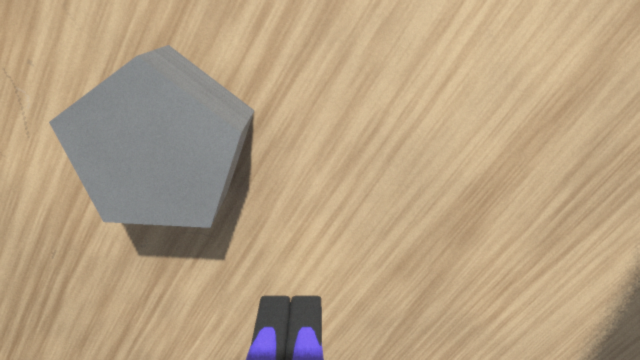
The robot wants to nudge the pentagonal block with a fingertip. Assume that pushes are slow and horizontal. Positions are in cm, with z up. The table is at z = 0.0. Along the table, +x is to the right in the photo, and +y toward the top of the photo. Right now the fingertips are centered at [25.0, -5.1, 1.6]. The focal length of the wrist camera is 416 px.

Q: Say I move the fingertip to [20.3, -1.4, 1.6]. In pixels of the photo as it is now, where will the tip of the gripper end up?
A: [115, 203]

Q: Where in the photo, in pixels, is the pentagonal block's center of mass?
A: [163, 142]

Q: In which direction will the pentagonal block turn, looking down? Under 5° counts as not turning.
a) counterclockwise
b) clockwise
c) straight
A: b

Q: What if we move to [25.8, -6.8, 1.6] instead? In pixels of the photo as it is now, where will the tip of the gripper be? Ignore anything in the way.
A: [317, 351]

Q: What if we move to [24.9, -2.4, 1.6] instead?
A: [284, 235]
